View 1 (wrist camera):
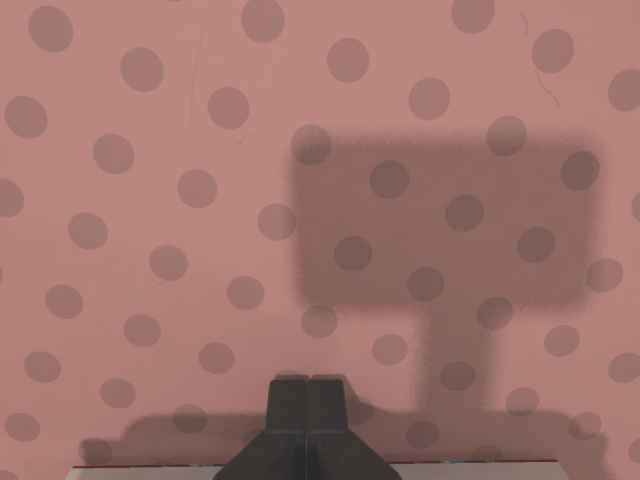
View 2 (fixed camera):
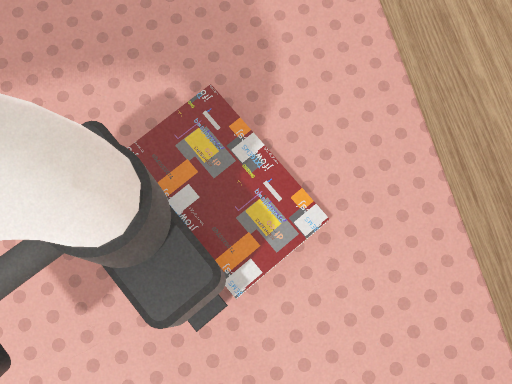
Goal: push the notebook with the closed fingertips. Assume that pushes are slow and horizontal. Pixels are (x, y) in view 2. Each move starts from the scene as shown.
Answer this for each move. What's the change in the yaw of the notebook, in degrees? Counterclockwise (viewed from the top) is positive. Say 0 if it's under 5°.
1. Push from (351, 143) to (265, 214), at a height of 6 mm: -23
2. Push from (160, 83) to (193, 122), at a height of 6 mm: 0
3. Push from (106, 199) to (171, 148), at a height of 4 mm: -24
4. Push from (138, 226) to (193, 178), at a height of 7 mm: -15
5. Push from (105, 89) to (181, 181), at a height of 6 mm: 6
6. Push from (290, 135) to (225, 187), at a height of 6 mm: 0
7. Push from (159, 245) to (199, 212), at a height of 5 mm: 0
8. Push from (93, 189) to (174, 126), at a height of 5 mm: -31
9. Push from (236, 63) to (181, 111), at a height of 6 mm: 22
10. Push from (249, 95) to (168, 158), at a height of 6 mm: 40
